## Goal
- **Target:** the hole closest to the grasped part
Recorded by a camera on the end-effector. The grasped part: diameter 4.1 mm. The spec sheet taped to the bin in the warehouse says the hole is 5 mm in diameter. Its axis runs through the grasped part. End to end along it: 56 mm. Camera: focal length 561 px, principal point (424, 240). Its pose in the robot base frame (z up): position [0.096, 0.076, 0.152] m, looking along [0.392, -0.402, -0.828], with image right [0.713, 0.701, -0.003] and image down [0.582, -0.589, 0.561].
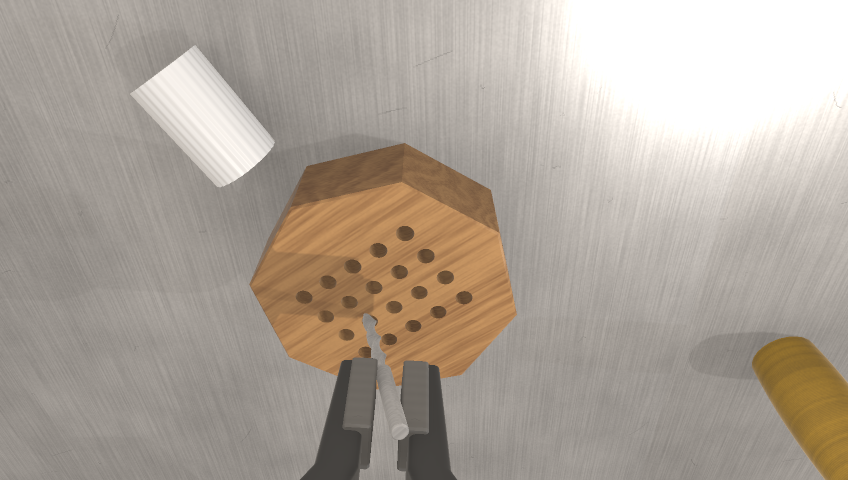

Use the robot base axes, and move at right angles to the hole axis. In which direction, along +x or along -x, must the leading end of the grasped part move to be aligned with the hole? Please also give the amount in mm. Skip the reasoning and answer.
+x, 1.4 mm
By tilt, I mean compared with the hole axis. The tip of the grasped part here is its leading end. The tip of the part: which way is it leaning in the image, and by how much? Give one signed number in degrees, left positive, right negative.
10°
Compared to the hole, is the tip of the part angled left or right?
Left.
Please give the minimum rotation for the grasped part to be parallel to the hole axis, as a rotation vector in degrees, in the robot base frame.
[20, 2, 0]
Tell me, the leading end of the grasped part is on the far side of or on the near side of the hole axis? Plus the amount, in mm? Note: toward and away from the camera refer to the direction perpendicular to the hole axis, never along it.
near side, 1.8 mm
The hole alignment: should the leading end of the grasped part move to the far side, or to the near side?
far side
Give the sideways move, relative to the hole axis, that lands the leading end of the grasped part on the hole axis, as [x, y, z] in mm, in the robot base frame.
[1.4, -1.1, 0.0]
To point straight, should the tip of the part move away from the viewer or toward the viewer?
toward
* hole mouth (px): (369, 321)
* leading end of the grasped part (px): (368, 317)
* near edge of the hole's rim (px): (370, 315)
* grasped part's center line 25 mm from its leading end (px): (379, 359)
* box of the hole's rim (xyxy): [361, 315, 377, 327]
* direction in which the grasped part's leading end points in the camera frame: [-0.21, -0.30, 0.93]
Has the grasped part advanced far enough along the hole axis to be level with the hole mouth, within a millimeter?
yes
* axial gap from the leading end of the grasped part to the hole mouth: 0.5 mm
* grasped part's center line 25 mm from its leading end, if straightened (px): (360, 382)
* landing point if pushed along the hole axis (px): (368, 316)
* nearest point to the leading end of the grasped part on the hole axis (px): (369, 322)
